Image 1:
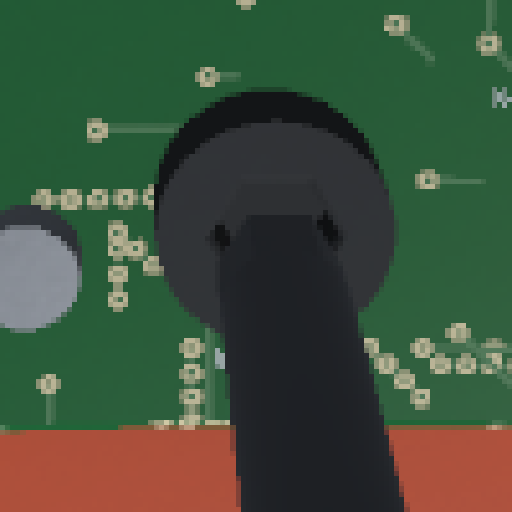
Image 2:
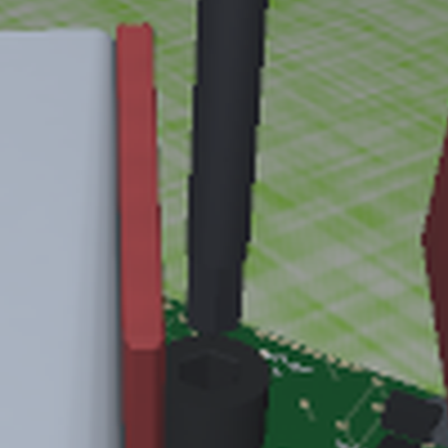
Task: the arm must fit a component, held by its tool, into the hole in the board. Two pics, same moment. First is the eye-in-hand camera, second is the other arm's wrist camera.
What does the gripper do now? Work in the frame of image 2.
It's lined up and straight, so guide it straight in.
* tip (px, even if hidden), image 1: (278, 263)
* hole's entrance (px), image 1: (275, 234)
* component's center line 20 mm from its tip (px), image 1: (296, 364)
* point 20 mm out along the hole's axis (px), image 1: (292, 327)
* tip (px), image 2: (212, 321)
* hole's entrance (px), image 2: (210, 370)
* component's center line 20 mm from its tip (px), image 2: (221, 177)
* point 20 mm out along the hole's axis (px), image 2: (219, 232)
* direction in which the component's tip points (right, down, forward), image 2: [-0.03, 0.83, 0.56]
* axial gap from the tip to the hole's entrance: 7 mm
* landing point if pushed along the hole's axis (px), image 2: (209, 369)
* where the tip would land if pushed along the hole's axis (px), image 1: (273, 233)
